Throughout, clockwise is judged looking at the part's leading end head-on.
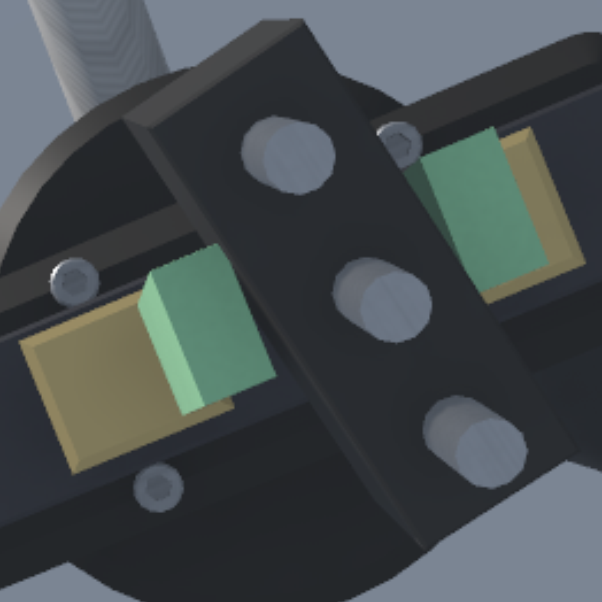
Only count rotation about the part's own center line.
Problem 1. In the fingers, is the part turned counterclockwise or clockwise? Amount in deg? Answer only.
12° counterclockwise
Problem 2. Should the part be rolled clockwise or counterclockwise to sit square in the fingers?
clockwise
